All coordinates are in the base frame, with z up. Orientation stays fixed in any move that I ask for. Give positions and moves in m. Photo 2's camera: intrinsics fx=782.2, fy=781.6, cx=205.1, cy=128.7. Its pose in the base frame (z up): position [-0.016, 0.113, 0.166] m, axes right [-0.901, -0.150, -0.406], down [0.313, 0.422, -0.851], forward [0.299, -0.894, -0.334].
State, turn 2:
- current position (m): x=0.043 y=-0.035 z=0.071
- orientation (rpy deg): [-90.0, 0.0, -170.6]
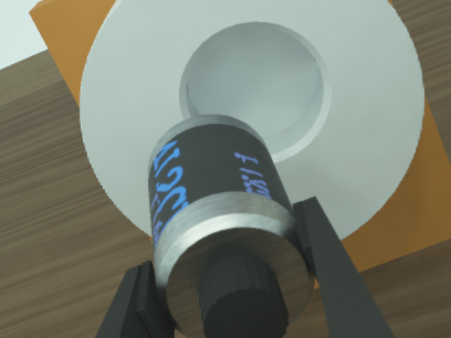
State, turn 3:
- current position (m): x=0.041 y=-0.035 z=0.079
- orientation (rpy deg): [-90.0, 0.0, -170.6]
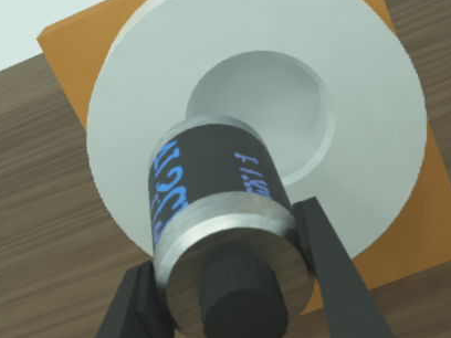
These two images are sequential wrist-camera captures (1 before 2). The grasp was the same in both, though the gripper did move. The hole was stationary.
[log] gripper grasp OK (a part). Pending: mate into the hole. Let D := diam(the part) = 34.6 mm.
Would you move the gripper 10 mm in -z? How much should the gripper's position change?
x=0.000 y=0.000 z=-0.010

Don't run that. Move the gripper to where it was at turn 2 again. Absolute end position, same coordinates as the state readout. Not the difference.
x=0.043 y=-0.035 z=0.071

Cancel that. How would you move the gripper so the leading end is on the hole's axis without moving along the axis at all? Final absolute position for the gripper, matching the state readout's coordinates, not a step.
x=0.024 y=-0.038 z=0.079
